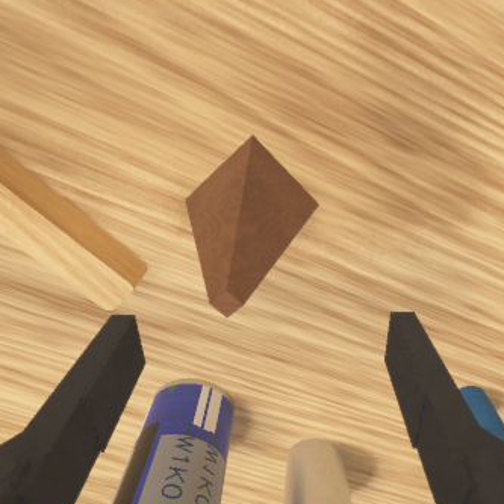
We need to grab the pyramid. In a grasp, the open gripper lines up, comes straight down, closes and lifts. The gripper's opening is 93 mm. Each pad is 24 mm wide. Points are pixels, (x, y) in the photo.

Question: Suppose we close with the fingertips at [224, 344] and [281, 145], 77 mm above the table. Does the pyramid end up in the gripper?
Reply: Yes.
